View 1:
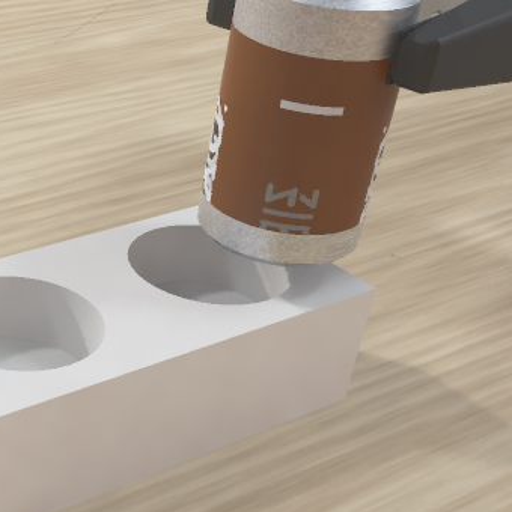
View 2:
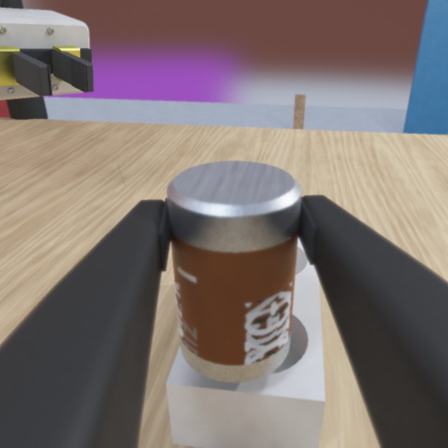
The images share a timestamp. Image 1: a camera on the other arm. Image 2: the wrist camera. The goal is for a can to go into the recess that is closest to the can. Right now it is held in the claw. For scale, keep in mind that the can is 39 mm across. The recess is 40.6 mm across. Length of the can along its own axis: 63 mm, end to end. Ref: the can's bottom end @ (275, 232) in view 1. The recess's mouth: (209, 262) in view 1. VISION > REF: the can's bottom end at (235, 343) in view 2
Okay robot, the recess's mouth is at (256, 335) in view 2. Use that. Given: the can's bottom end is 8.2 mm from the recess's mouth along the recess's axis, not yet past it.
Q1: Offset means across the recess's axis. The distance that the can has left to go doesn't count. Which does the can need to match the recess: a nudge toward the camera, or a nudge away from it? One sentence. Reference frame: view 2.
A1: It needs a nudge away from the camera.
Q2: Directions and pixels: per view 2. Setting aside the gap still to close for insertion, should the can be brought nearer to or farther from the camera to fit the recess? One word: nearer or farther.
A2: farther
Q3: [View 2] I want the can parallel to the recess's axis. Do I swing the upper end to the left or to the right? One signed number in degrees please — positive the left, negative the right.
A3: 0
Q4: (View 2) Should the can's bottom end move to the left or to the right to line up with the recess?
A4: right
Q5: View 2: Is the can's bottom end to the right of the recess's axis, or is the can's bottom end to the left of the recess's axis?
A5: left
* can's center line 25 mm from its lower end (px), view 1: (297, 136)
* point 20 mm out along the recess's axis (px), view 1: (224, 188)
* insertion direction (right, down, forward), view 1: [-0.06, 0.82, 0.58]
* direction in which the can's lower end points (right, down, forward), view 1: [-0.06, 0.82, 0.58]
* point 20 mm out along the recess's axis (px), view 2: (257, 294)
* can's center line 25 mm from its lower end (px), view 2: (234, 286)
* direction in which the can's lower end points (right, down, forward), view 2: [-0.01, 0.89, 0.46]
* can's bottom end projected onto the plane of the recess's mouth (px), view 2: (235, 359)
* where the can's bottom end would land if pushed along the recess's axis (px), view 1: (269, 261)
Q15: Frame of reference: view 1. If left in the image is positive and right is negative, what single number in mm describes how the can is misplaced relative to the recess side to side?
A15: -14 mm
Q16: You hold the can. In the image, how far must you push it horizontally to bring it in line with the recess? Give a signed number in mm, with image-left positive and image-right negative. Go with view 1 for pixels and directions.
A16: +14 mm
